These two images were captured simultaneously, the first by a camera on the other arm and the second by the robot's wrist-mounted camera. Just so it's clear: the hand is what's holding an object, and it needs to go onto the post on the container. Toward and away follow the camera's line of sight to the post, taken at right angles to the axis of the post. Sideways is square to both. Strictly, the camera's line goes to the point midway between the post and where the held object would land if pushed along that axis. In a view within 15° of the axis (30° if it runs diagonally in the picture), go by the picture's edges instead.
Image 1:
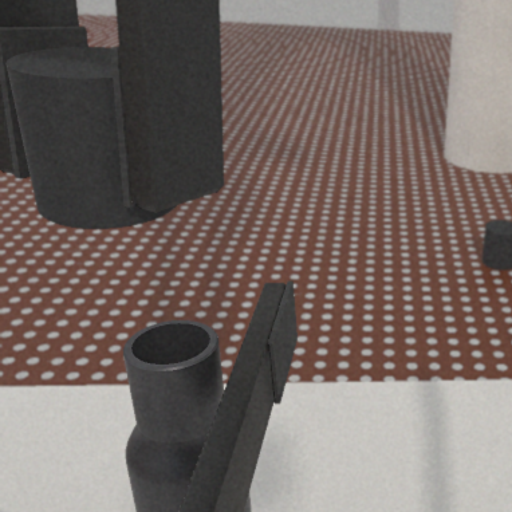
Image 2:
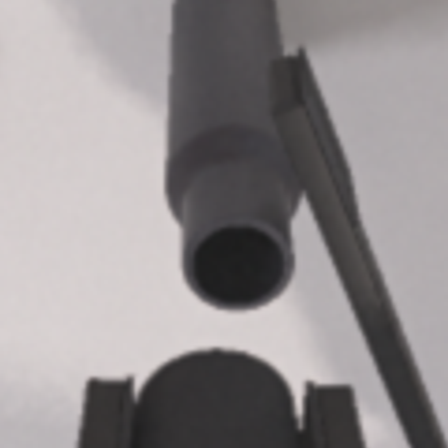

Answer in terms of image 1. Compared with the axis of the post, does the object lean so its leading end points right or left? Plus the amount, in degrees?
1° left
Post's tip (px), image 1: (171, 342)
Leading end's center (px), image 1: (111, 202)
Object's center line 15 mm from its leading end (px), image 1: (97, 110)
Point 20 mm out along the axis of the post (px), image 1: (157, 245)
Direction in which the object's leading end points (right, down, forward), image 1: [-0.08, 0.87, 0.48]
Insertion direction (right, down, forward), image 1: [-0.06, 0.88, 0.48]
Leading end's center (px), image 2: (214, 412)
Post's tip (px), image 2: (238, 265)
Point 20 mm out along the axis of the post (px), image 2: (242, 345)
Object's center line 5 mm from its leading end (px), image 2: (216, 437)
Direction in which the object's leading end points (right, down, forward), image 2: [-0.03, -0.60, 0.80]
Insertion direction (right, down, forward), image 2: [0.00, -0.60, 0.80]
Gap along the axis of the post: 29 mm
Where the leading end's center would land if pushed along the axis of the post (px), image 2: (212, 292)
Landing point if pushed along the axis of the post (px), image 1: (137, 350)
